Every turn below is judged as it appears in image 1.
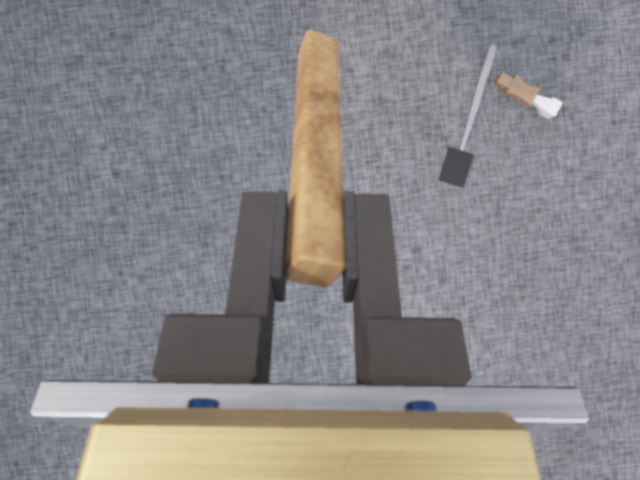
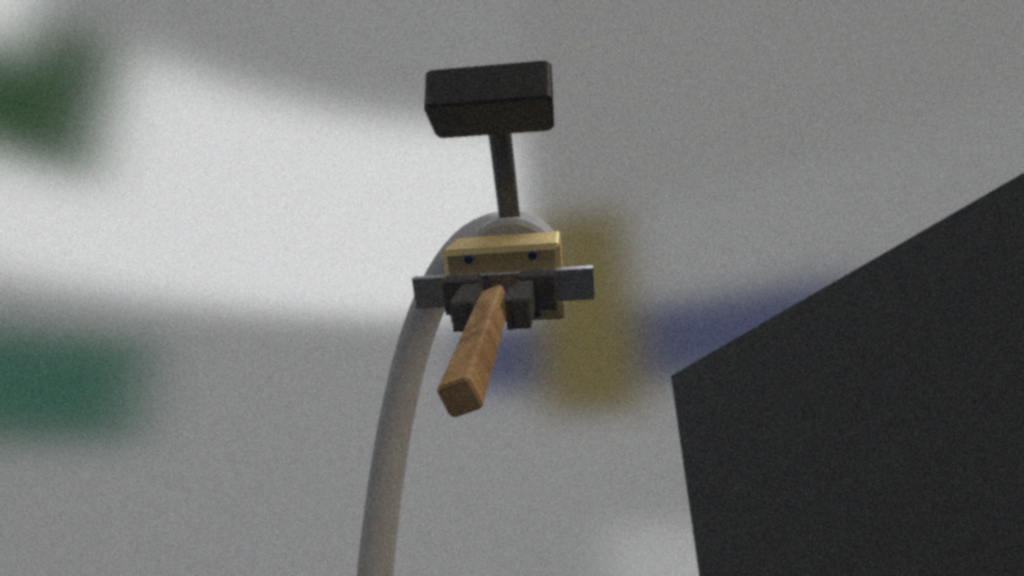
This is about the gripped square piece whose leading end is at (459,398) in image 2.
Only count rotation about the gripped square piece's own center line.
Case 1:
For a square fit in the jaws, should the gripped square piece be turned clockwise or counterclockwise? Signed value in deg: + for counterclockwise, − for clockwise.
19
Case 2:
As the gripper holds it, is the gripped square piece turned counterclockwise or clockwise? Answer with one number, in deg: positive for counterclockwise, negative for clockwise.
-19
